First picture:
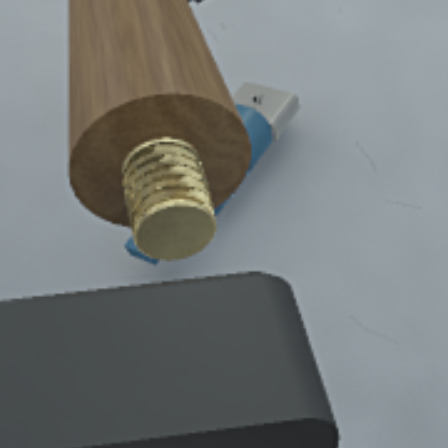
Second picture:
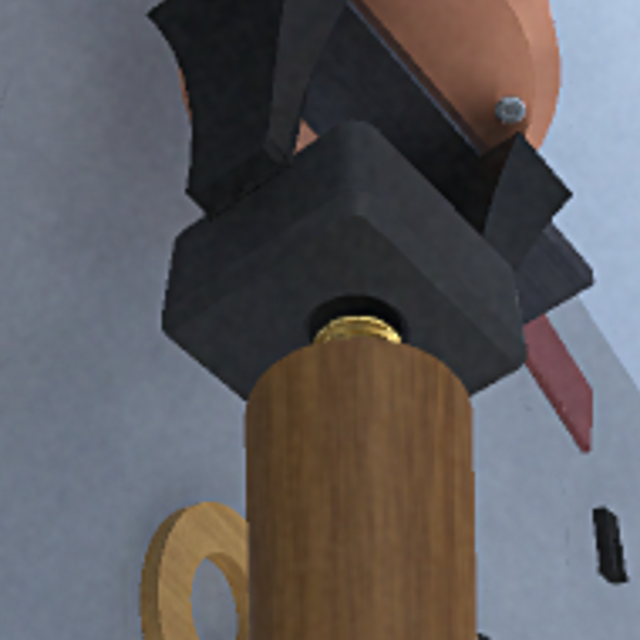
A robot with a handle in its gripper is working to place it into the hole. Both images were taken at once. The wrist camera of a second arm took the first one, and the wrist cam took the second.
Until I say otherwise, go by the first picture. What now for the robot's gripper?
Move the handle 7.1 mm to the left and 4.6 mm away from the viewer. Then guide it straight in.
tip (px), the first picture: (175, 233)
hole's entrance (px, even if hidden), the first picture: (131, 360)
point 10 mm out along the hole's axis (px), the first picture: (120, 278)
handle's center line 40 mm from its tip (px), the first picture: (128, 15)
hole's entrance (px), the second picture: (354, 335)
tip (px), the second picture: (356, 348)
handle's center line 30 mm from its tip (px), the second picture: (362, 595)
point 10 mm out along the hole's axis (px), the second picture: (356, 399)
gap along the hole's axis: 10.9 mm
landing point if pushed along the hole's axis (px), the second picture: (355, 280)
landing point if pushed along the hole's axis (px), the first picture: (194, 320)
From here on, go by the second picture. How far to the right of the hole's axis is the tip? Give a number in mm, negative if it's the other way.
0.2
